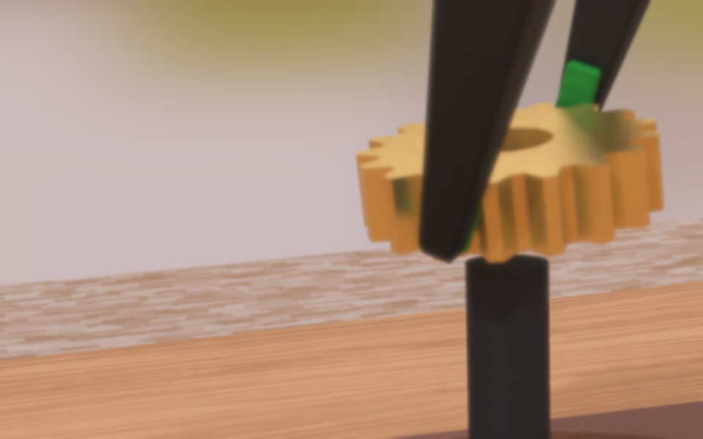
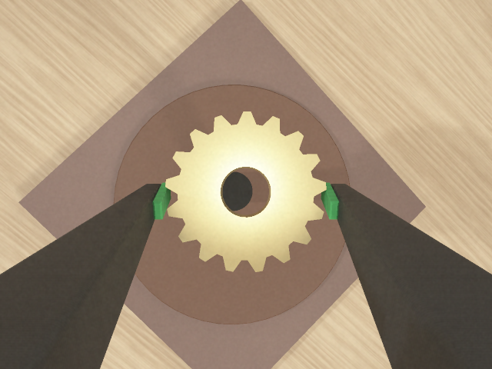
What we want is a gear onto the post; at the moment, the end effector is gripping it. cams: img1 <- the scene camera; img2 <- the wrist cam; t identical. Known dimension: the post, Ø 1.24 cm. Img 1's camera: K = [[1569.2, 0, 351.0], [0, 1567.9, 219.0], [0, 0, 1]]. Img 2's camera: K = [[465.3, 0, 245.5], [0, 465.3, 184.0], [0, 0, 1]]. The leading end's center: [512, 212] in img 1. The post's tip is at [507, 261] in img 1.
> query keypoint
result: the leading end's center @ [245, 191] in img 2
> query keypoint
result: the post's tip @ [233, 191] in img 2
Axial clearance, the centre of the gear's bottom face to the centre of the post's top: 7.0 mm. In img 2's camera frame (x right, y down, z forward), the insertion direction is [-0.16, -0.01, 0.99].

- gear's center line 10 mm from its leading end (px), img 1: [506, 148]
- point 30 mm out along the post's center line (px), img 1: [504, 58]
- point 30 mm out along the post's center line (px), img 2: [249, 194]
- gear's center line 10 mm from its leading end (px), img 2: [245, 191]
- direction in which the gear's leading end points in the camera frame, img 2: [0.00, 0.01, 1.00]
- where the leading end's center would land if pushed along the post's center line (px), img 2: [242, 190]
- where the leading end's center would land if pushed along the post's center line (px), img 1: [513, 258]

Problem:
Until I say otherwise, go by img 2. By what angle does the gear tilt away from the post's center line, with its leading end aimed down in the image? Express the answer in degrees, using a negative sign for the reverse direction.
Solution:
+1
